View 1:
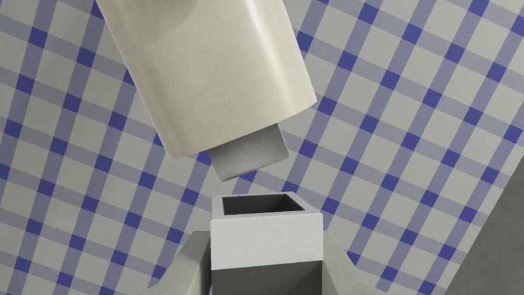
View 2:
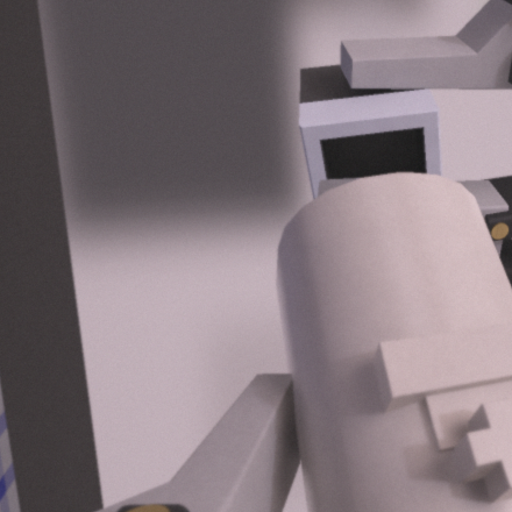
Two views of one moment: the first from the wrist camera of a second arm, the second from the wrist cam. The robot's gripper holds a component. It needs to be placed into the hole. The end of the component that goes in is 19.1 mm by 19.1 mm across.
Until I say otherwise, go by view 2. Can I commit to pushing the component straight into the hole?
Not yet. Tilt the component's tail end 4° left and 22° toward the camera, pivoting on its leading end. Roll it 12° counterclockwise, as seen from its tail end. Move the component 3 mm right. Then push it straight in.
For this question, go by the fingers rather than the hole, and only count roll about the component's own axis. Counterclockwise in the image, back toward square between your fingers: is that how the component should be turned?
Yes
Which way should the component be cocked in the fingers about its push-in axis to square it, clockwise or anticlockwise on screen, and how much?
anticlockwise, 14°
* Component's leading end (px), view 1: (256, 161)
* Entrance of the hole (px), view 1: (259, 203)
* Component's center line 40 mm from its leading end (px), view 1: (201, 23)
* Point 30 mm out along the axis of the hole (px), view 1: (257, 94)
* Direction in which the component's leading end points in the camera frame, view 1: [0.36, 0.91, 0.19]
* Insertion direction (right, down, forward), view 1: [0.02, 1.00, 0.06]
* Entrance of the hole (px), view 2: (377, 179)
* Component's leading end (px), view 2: (365, 210)
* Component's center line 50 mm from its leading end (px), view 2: (438, 487)
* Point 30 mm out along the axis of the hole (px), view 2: (396, 266)
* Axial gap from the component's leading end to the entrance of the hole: 11 mm
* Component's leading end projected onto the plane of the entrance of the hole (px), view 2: (360, 181)
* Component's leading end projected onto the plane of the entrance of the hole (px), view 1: (257, 200)
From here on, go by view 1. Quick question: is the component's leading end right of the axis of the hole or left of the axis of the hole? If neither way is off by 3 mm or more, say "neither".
neither
